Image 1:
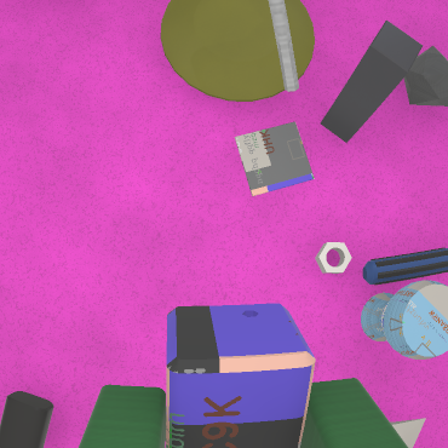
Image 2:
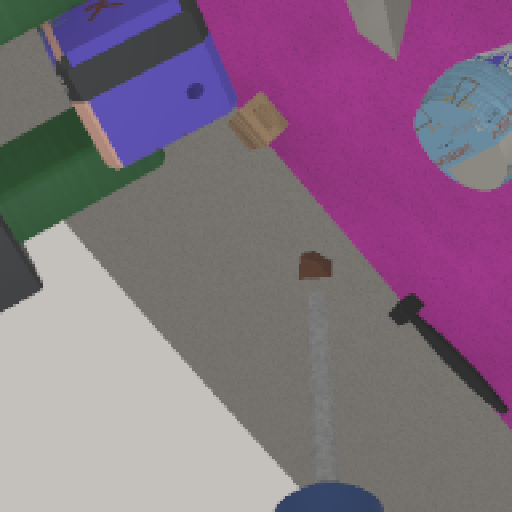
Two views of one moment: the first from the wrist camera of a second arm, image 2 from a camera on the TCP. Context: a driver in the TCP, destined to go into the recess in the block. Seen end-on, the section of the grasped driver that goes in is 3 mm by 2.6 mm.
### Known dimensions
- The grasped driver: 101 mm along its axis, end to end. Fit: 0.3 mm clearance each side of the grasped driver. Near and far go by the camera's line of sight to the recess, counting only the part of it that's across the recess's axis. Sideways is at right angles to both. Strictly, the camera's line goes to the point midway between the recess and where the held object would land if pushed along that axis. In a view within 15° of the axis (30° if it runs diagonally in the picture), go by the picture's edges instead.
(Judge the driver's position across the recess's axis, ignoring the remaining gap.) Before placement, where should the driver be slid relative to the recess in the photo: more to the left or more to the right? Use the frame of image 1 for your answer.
It should be slid more to the left.
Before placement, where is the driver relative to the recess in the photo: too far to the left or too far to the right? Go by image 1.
It's too far to the right.
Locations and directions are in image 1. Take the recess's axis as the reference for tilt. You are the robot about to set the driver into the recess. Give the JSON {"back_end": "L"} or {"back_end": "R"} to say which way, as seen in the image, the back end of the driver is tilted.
{"back_end": "L"}
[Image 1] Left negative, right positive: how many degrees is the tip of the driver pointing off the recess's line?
9°
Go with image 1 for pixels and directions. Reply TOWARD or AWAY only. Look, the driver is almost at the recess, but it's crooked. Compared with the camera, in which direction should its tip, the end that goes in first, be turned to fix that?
TOWARD
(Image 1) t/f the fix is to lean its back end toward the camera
false
